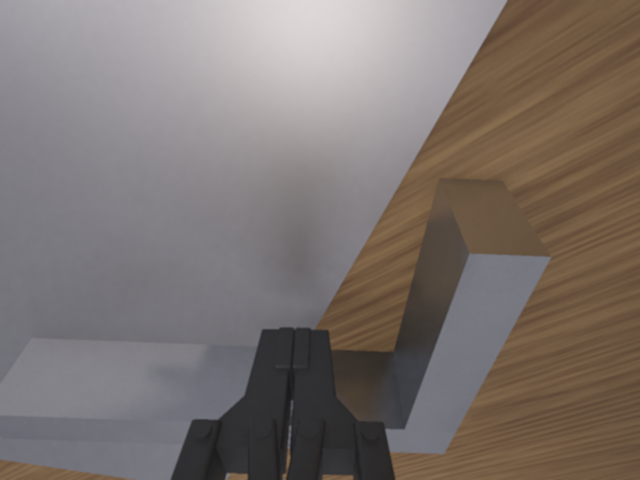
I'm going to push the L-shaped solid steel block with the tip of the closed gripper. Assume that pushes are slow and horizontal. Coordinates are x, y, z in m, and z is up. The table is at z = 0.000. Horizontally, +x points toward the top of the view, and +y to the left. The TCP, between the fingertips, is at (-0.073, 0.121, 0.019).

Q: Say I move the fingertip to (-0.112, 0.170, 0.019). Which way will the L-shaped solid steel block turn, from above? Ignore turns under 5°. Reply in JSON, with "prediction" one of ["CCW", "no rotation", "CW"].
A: {"prediction": "CCW"}

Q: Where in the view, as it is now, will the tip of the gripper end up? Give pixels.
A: (173, 403)

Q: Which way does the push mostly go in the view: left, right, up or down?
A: left

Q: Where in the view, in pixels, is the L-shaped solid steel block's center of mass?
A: (292, 372)

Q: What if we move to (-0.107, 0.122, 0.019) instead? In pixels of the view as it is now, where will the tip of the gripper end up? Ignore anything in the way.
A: (294, 398)

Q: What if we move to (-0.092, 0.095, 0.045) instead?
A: (376, 453)
